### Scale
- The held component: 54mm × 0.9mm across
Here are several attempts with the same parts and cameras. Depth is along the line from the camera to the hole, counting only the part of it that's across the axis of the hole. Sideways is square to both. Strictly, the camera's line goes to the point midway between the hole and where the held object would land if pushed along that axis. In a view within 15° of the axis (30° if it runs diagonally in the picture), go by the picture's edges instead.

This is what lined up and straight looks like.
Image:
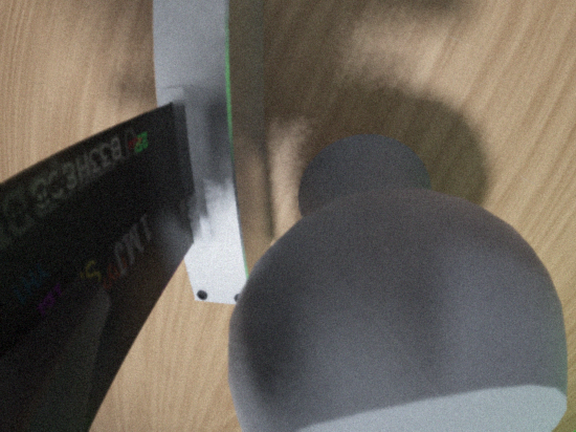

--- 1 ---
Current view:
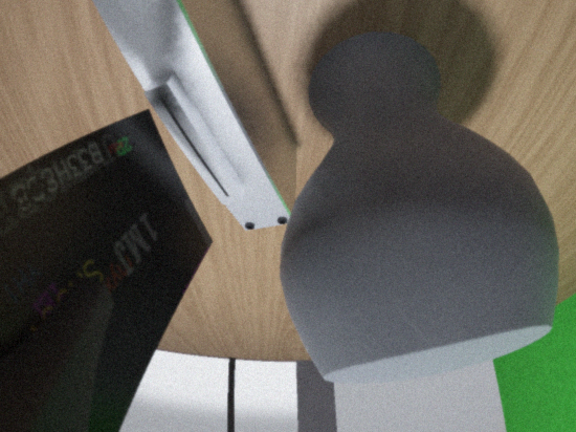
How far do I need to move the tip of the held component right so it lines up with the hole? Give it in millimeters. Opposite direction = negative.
3.7

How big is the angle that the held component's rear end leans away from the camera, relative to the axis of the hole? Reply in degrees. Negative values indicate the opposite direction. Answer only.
-21.9

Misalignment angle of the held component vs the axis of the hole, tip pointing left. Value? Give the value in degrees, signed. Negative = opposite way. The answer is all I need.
-15.9

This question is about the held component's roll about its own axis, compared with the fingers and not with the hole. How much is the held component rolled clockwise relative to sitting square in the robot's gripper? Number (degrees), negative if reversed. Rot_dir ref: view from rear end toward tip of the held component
-19.6
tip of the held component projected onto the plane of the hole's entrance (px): (188, 151)
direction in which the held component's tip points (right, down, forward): [-0.01, -0.38, 0.93]

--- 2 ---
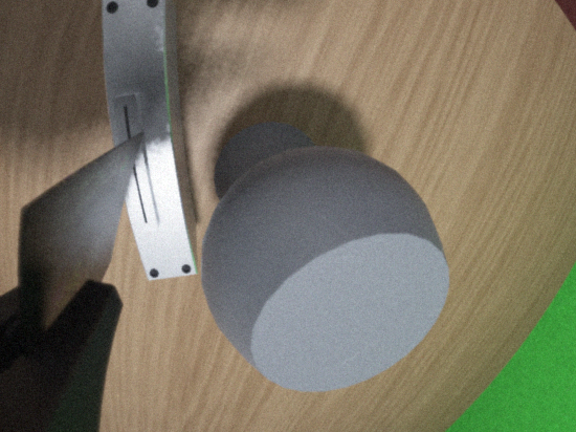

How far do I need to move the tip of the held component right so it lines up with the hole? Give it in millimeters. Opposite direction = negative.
1.1

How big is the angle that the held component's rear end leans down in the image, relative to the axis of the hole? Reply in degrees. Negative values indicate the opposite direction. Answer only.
-6.9

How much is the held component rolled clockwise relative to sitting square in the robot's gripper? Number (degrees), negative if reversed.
24.1

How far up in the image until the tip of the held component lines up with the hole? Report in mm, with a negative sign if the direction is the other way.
4.3
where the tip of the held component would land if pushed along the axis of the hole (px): (134, 177)
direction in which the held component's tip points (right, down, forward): [-0.38, -0.24, 0.89]
